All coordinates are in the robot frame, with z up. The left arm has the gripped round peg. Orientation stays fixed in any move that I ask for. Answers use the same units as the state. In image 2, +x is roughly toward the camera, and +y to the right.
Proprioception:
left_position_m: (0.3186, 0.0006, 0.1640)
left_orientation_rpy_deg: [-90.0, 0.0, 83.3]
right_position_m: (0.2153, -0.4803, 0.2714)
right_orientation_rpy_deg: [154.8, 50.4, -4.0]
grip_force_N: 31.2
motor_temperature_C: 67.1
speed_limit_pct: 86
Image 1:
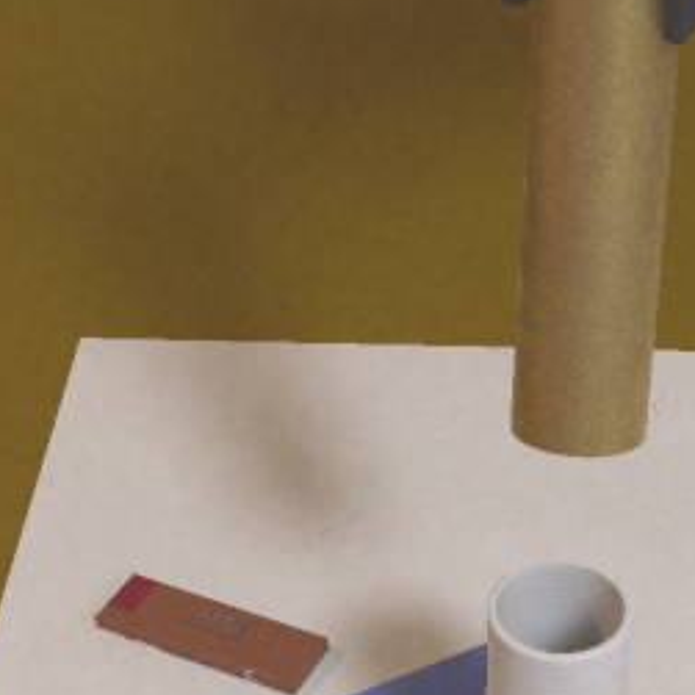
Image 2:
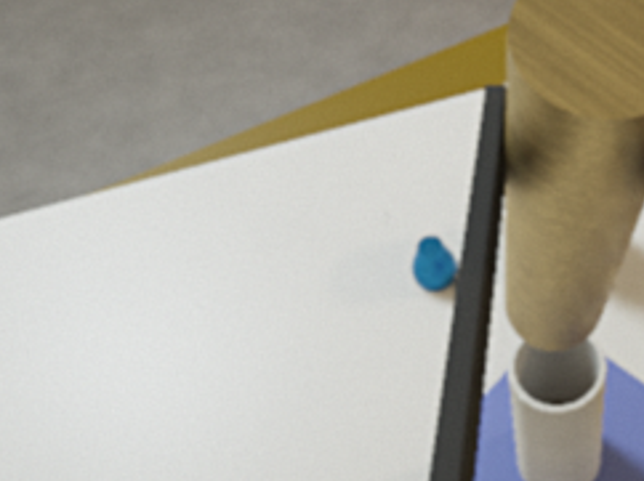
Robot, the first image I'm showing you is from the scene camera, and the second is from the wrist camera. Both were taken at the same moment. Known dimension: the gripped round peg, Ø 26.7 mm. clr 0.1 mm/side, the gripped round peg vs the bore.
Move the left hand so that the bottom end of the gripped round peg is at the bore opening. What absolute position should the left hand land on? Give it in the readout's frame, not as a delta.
(0.3138, 0.0014, 0.1201)
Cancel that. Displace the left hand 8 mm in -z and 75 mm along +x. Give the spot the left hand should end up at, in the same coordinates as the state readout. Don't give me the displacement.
(0.3936, 0.0006, 0.1560)
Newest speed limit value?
86%
